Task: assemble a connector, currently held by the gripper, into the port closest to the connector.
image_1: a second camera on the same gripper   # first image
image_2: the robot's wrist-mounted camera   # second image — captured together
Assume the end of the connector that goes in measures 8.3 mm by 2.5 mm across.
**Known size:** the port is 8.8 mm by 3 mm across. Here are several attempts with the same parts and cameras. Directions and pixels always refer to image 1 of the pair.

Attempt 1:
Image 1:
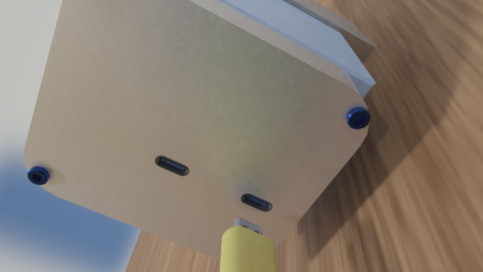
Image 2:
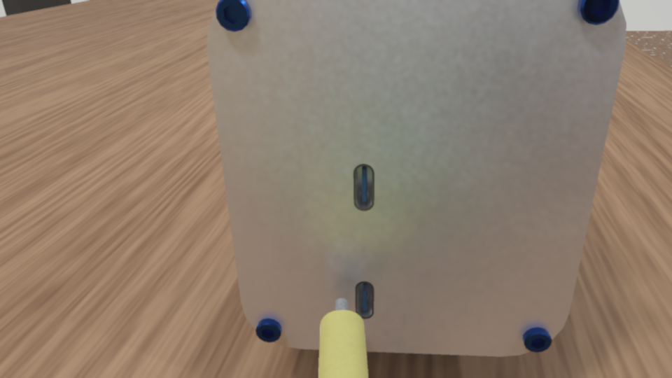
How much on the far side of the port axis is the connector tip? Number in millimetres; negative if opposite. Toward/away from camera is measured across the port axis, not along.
+3.8
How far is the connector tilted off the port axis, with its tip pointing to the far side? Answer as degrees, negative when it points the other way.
+4
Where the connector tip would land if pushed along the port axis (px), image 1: (248, 212)
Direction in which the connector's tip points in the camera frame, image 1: [0.00, -0.44, 0.90]

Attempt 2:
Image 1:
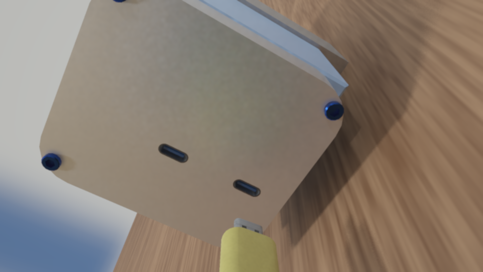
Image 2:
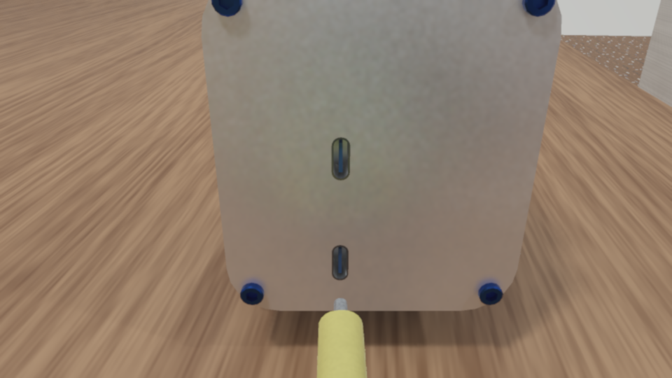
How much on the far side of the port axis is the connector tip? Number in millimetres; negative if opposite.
-0.1
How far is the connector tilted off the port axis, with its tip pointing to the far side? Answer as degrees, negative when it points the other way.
0
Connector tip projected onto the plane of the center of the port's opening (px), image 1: (247, 188)
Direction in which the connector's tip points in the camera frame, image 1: [0.00, -0.44, 0.90]

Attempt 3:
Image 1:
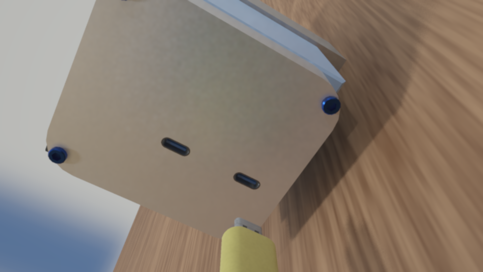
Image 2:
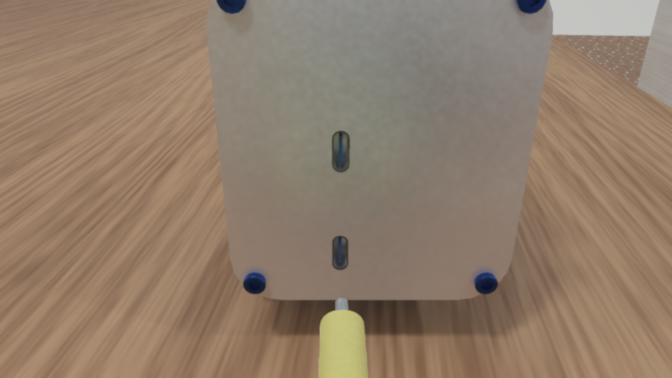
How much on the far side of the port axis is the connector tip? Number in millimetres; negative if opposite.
0.0
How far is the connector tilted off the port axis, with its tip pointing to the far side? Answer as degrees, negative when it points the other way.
0
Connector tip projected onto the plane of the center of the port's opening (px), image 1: (246, 180)
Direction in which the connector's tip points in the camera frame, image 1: [0.00, -0.44, 0.90]

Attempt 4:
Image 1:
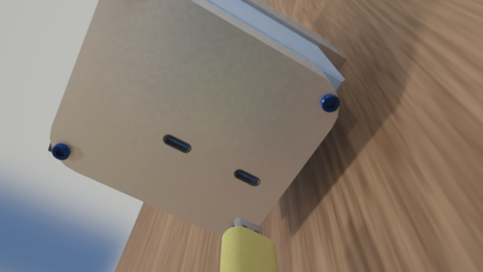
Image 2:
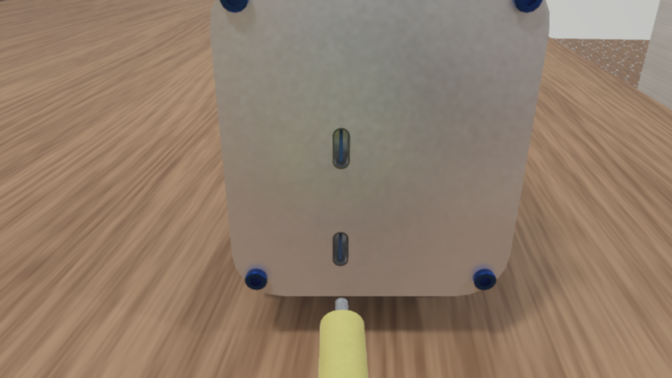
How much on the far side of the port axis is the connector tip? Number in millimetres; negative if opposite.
+0.1
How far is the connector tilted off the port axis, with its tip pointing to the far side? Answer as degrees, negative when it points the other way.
0
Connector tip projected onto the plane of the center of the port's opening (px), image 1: (247, 178)
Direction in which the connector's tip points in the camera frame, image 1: [0.00, -0.44, 0.90]

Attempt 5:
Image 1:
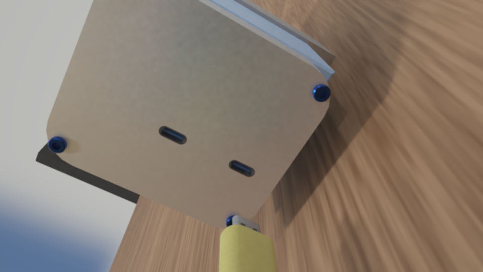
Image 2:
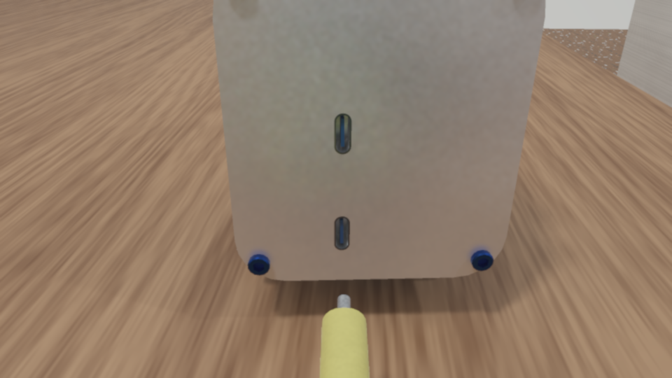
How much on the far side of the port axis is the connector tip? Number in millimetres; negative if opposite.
+1.4
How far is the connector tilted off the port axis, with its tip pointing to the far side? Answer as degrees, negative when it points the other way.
-3
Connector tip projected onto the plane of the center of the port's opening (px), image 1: (243, 172)
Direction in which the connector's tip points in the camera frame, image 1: [-0.02, -0.46, 0.89]

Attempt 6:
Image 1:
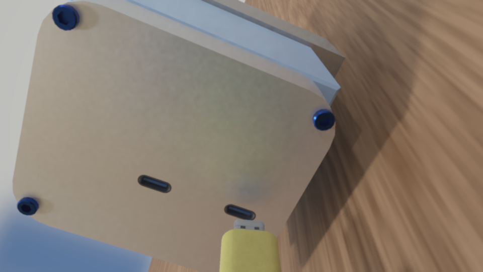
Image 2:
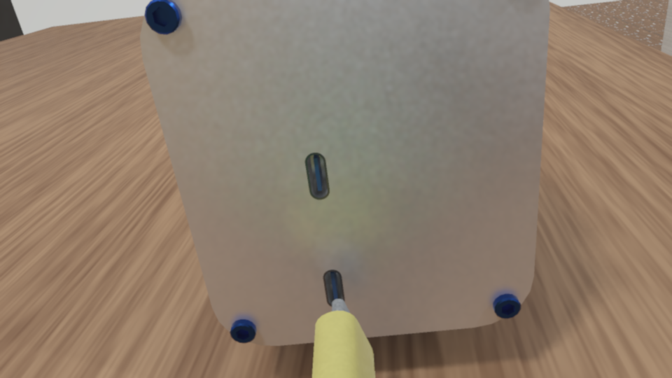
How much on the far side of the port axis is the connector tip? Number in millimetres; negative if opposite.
-0.8
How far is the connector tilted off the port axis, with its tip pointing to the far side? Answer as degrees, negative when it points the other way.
-1
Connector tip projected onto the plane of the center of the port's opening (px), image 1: (248, 210)
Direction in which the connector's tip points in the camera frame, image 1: [0.00, -0.45, 0.89]
